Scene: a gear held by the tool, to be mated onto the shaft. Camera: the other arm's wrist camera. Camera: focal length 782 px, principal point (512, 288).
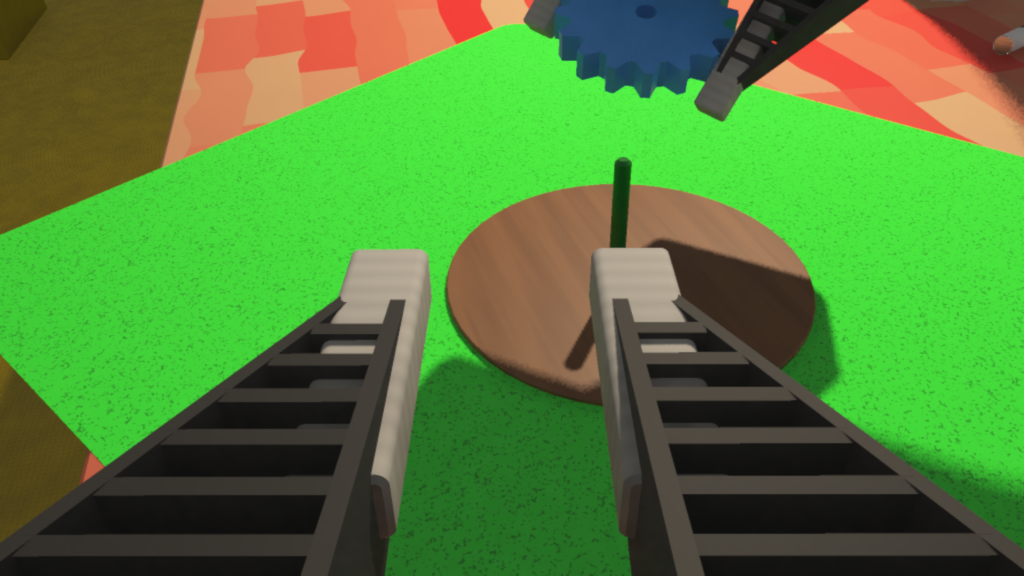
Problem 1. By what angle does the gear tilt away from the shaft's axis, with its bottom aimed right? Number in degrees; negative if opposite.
-2

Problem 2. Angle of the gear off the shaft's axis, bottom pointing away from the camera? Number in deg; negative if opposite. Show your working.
If it were straight, the gear would be seen about 70° from end-on
It's seen about 52° from end-on
Its rear end leans 70 - 52 = 18° towards the camera, so its bottom points away from the camera
Final answer: +18

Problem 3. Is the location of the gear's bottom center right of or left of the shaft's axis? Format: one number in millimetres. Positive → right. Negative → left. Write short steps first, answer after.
Bottom at (642, 37), shaft at (623, 159)
Gap along the axis ≈ 37.6 mm
Pushed straight on, it lands at (633, 158)
Its miss has a component of 10.4 px right
Scale that way ≈ 3.31 px/mm
Offset = 10.4 / 3.31 = 3.1 mm
Final answer: +3.1

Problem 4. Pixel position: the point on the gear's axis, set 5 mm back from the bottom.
(644, 21)

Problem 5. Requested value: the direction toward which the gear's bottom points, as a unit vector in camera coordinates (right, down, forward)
[0.04, 0.56, 0.83]

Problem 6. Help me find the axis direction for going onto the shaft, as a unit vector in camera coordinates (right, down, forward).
[0.03, 0.79, 0.61]
